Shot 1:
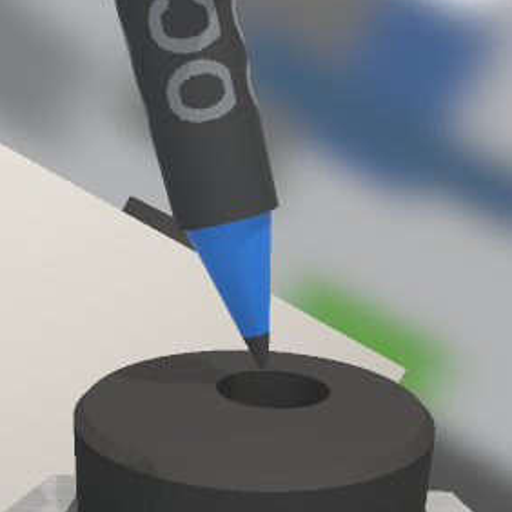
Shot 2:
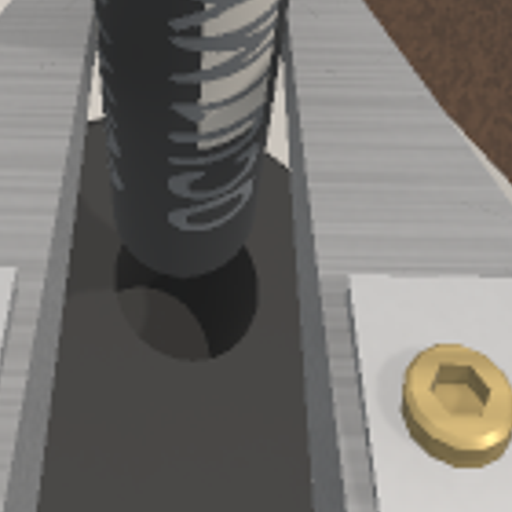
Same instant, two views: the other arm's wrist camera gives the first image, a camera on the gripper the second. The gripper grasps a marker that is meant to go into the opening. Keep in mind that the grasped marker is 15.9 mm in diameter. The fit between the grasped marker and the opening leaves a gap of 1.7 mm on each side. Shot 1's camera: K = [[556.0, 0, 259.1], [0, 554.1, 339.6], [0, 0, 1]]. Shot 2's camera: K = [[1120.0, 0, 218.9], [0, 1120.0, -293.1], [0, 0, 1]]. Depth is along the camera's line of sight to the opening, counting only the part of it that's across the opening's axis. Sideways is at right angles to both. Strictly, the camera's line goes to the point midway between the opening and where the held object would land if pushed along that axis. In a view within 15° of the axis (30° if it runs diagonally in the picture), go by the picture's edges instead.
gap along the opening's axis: 3.8 mm
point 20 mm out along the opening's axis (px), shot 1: (279, 269)
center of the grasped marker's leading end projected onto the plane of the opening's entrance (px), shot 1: (262, 387)
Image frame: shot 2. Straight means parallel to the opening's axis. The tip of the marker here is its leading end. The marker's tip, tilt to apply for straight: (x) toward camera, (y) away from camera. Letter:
x
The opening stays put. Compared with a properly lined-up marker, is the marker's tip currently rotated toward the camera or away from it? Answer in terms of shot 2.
The tip is rotated 14° away from the camera.
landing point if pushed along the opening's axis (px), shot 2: (175, 285)
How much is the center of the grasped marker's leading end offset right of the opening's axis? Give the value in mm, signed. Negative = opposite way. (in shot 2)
-1.0
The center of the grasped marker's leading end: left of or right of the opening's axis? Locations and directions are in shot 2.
left
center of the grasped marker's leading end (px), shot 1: (263, 366)
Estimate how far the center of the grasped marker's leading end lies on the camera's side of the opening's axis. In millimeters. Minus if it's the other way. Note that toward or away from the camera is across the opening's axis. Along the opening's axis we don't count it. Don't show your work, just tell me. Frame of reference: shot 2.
1.4
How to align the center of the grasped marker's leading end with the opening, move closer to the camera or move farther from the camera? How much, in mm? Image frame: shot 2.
1.4 mm farther
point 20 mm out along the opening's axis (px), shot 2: (229, 205)
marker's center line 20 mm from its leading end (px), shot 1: (235, 250)
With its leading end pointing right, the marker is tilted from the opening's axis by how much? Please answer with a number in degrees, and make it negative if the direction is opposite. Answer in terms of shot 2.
8
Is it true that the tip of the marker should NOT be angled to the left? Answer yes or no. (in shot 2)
no
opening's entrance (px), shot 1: (273, 387)
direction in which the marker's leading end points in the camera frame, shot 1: [0.22, 0.92, 0.32]
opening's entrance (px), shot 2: (187, 280)
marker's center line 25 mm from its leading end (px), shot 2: (184, 199)
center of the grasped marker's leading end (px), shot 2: (182, 272)
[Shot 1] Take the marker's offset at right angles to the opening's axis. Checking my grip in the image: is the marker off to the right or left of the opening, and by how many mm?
Left, 1.7 mm
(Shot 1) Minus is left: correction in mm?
1.7 mm
